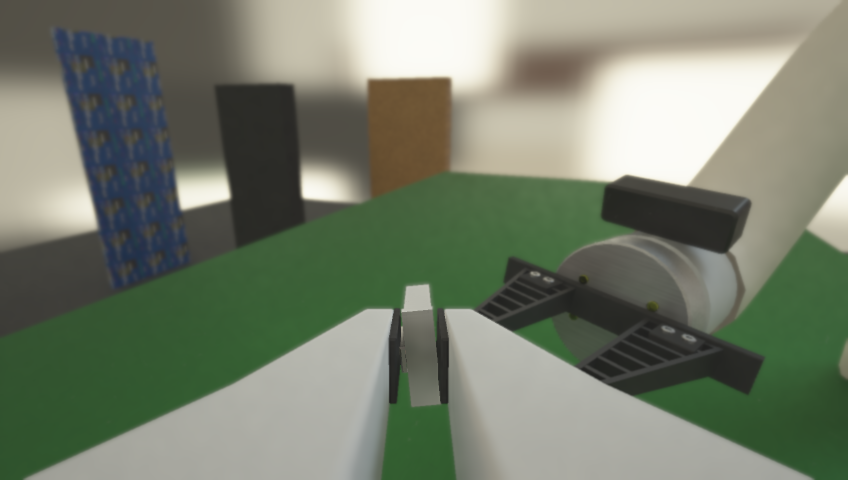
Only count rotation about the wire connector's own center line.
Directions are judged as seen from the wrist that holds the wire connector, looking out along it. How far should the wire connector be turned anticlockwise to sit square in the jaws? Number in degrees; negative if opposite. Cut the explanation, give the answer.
-6
